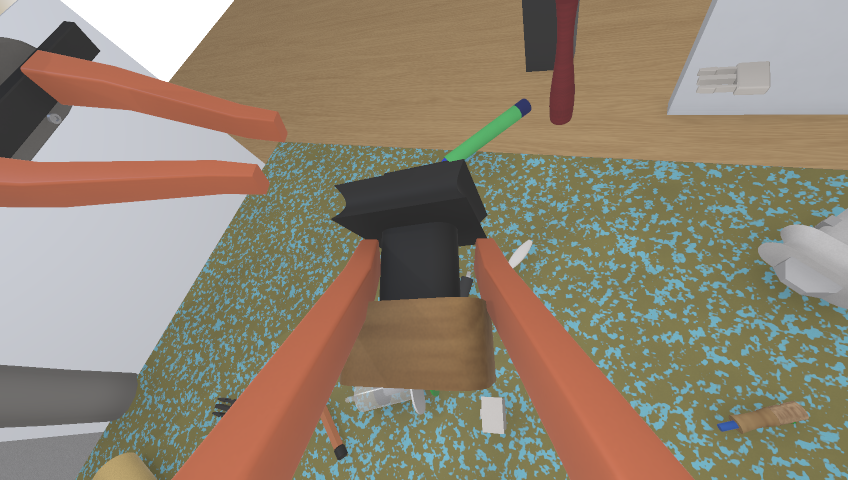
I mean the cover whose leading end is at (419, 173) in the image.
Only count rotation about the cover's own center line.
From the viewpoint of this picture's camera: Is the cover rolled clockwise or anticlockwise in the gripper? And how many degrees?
Anticlockwise, 19 degrees

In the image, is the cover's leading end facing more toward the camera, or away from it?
Away

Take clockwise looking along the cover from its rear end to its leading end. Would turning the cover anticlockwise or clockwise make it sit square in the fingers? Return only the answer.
Clockwise
